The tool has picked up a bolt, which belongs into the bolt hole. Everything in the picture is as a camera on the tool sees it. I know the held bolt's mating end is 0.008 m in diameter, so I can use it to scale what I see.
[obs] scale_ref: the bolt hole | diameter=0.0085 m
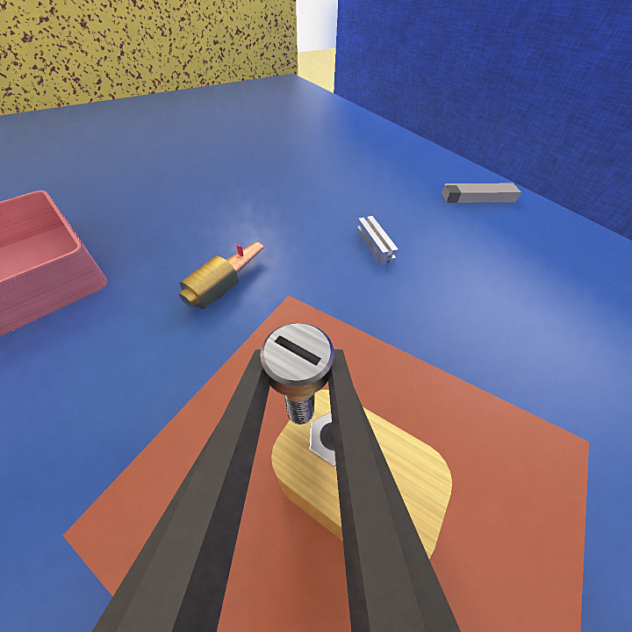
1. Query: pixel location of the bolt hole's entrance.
[333, 435]
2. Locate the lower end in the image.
[300, 411]
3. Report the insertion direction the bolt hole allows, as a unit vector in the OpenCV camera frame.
[0.00, 0.63, 0.77]
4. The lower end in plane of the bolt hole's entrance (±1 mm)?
No
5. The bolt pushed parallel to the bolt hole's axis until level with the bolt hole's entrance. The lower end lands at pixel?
[301, 424]
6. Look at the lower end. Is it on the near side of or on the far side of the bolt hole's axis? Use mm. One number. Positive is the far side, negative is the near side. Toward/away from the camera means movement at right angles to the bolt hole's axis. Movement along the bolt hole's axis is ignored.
3.0
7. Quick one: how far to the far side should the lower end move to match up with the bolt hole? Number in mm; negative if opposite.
-3.0
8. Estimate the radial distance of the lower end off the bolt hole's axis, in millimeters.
10.7 mm
